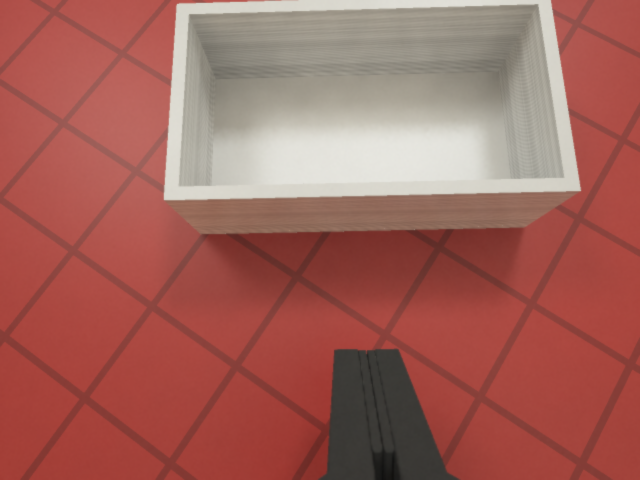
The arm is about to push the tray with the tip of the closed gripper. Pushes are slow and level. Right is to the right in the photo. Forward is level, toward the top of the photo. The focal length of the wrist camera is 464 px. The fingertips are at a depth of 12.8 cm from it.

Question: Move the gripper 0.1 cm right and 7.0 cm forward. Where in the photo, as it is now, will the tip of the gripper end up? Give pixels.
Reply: (364, 146)

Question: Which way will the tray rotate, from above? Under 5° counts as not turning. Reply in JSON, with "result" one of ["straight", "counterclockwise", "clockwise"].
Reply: {"result": "straight"}

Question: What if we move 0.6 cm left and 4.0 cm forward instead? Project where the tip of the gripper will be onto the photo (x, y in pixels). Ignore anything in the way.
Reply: (342, 238)
